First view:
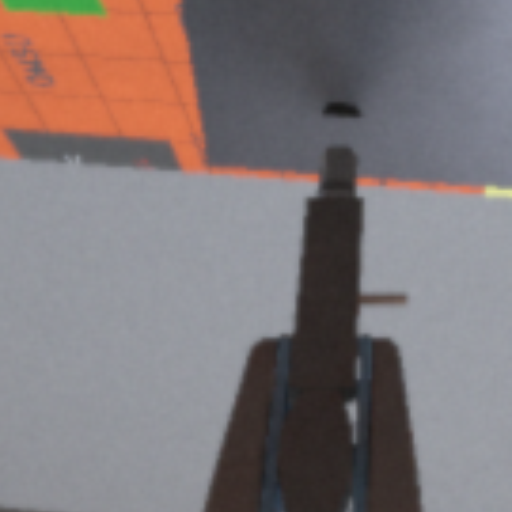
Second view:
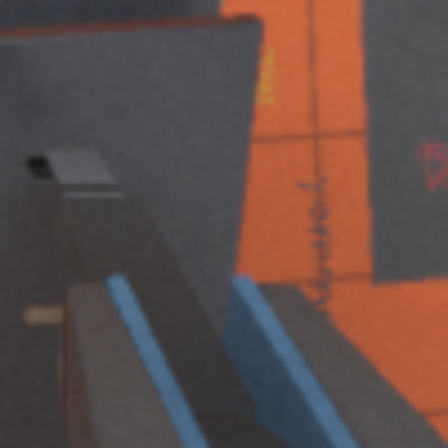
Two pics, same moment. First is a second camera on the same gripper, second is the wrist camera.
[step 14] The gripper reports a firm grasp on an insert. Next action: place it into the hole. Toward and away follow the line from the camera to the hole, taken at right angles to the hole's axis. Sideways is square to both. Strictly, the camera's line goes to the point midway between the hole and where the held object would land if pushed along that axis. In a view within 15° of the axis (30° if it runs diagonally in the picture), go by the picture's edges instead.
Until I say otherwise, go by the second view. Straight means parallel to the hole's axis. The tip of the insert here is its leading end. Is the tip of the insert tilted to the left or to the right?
The tip is tilted to the right.

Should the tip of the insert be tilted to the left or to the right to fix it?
The tip should be tilted to the left.

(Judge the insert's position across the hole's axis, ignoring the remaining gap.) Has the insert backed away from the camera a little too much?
No
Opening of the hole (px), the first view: [342, 110]
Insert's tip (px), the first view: [339, 151]
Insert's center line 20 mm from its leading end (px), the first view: [328, 296]
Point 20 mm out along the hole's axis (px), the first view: [311, 246]
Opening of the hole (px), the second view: [53, 168]
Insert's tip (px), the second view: [70, 160]
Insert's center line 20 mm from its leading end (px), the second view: [145, 311]
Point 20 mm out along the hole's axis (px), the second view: [151, 312]
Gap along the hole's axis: 3.9 mm
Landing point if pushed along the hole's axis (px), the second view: [54, 136]
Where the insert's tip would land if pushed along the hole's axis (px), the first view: [344, 127]

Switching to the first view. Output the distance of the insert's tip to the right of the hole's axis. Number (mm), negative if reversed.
0.7

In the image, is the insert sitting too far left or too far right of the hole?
Right
